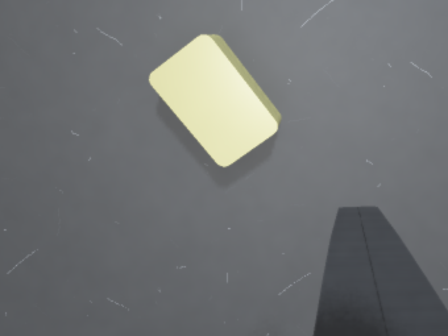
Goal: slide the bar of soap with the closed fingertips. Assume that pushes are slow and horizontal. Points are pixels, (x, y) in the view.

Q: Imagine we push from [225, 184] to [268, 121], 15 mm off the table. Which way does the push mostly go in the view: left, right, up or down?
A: up

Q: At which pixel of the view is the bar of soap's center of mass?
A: [219, 100]

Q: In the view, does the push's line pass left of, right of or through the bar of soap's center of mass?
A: Right of it

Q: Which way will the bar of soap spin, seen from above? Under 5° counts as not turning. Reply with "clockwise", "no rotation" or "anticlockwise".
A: anticlockwise
